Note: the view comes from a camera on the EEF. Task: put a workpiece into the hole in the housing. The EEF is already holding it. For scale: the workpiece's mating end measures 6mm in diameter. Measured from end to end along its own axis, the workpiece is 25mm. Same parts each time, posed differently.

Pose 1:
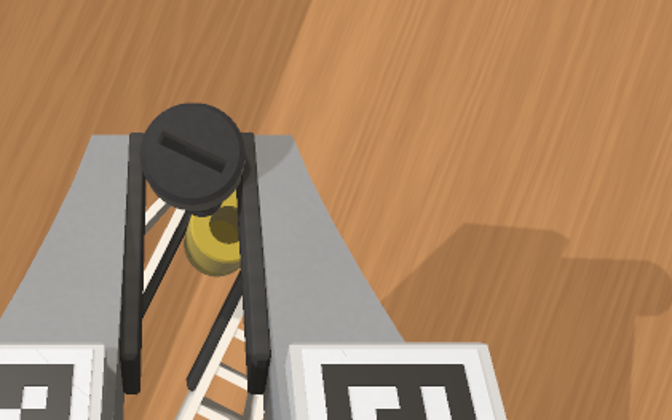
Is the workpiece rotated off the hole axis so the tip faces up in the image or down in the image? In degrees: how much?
Up, 0.3°
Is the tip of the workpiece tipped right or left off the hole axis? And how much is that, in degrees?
Right, 6.8°
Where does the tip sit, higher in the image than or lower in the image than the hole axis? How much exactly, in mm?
Lower, 0.6 mm

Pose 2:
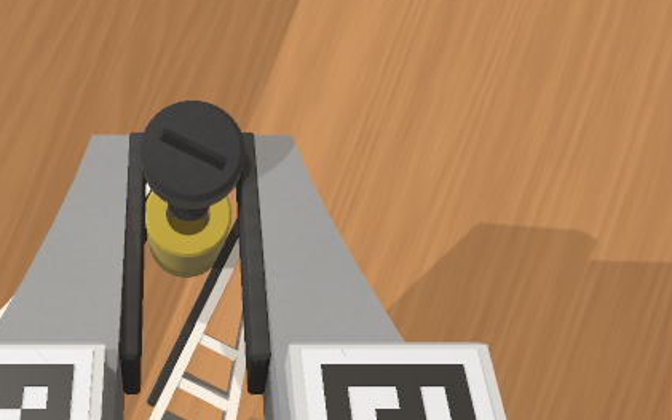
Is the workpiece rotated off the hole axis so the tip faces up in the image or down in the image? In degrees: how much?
0.0°
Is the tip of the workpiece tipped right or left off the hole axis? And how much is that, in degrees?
0.0°
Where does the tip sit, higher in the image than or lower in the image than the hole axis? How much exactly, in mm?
0.0 mm

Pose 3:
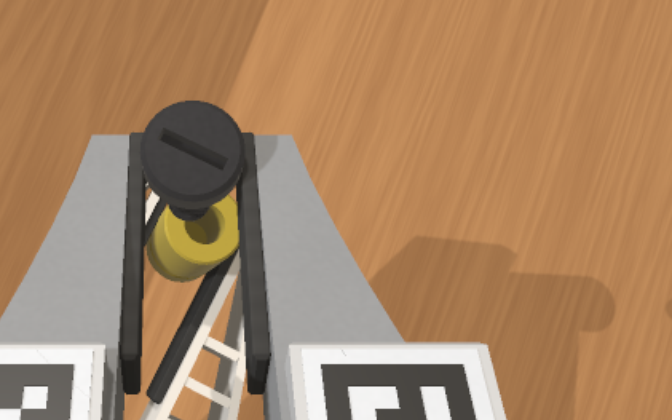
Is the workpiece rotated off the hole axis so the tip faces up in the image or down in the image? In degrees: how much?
Down, 0.2°
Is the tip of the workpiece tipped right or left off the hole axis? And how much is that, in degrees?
Right, 9.2°
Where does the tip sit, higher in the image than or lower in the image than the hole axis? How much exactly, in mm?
Lower, 0.2 mm

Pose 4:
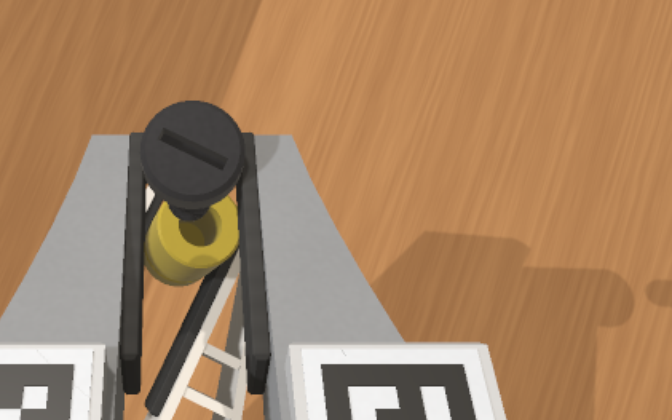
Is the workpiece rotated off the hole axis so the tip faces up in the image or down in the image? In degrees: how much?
Down, 0.1°
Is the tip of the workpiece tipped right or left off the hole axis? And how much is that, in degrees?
Right, 8.5°
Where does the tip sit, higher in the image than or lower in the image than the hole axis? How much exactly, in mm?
Higher, 1.4 mm

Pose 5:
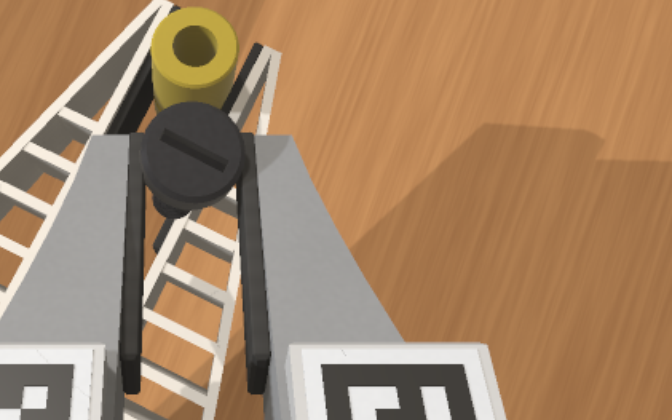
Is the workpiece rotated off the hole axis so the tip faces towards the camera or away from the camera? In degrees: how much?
Away, 2.3°
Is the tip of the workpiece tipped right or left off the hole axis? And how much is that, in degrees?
Left, 5.1°
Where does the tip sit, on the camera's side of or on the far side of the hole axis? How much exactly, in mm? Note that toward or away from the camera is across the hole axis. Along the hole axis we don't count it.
Camera's side, 22.8 mm

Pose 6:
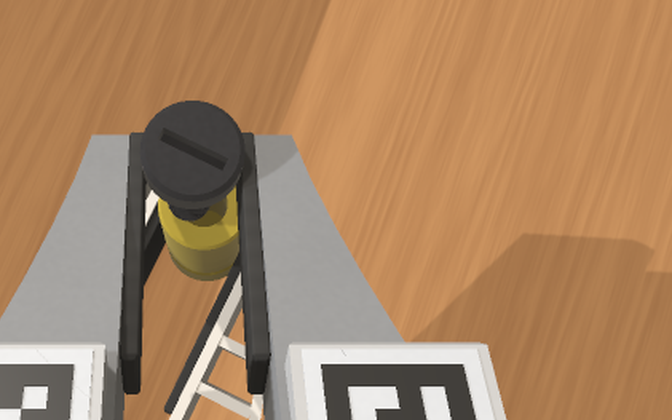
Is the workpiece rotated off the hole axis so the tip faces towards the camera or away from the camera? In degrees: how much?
Away, 3.9°
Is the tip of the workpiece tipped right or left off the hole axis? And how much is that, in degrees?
Left, 2.7°
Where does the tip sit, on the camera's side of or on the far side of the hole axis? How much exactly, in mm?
Far side, 0.4 mm

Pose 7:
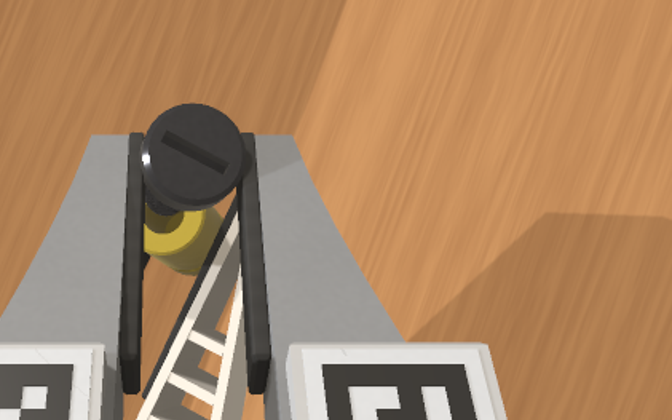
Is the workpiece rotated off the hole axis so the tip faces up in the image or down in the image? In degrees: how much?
Up, 3.0°
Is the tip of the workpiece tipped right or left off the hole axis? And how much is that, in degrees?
Left, 21.2°
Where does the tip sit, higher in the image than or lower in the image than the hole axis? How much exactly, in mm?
Lower, 0.3 mm
